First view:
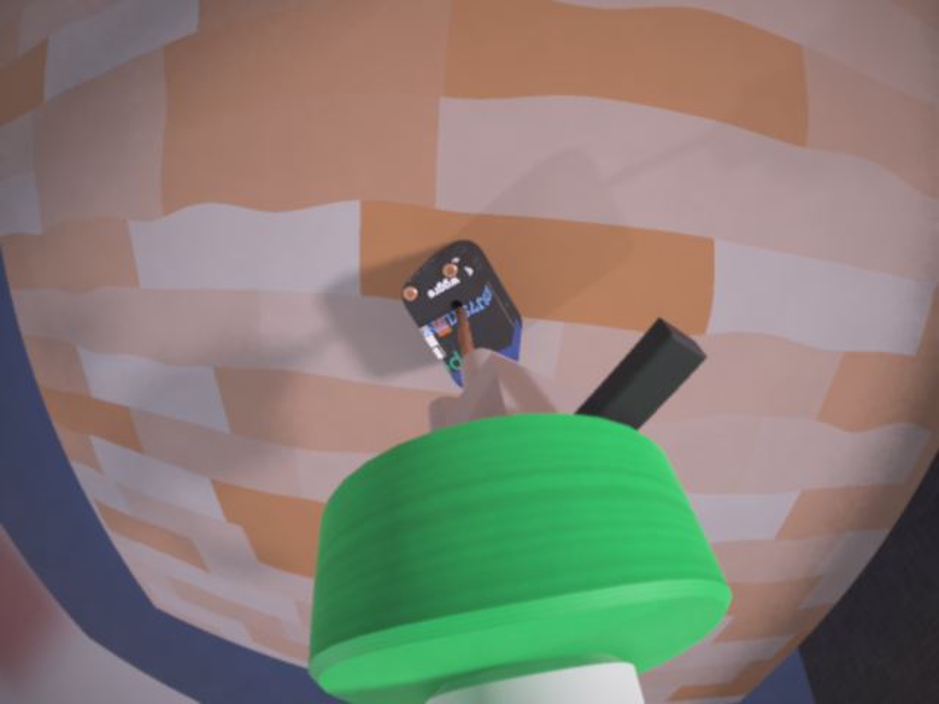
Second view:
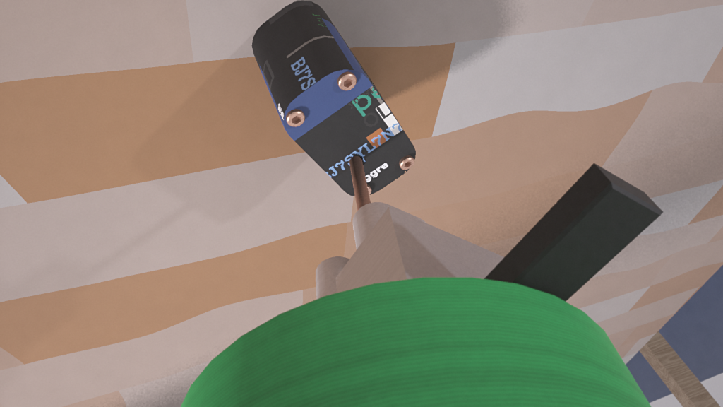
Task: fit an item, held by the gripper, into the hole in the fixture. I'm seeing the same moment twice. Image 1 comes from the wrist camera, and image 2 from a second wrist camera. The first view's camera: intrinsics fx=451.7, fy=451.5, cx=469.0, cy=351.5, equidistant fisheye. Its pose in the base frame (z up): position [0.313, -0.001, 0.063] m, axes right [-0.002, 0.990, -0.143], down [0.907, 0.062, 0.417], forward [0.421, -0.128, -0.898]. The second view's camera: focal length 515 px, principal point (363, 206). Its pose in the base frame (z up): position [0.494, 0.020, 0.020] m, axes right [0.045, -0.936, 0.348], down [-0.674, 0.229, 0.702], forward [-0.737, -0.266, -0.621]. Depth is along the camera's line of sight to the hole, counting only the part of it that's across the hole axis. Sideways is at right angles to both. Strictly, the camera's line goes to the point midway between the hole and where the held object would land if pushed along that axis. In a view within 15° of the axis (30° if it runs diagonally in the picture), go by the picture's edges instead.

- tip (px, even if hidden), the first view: (460, 310)
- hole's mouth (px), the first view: (456, 306)
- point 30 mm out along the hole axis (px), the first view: (441, 335)
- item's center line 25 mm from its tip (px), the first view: (466, 347)
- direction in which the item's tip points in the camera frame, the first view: [-0.11, -0.59, 0.80]
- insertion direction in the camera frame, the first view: [0.14, -0.42, 0.90]
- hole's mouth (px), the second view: (359, 162)
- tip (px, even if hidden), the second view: (355, 160)
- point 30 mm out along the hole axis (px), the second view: (392, 224)
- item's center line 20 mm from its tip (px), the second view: (361, 193)
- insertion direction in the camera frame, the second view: [-0.35, -0.70, 0.62]
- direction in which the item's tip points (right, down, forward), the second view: [-0.11, -0.59, 0.80]
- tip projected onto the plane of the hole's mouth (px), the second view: (354, 159)
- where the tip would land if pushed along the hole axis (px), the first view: (460, 310)
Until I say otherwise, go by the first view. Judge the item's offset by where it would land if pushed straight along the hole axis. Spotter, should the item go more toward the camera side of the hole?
Yes
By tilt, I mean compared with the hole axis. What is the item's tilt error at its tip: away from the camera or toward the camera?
The tip is off by 4° toward the camera.
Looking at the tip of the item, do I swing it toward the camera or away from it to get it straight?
Away
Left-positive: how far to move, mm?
2.3 mm
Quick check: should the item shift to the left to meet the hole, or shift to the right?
It should shift to the left.
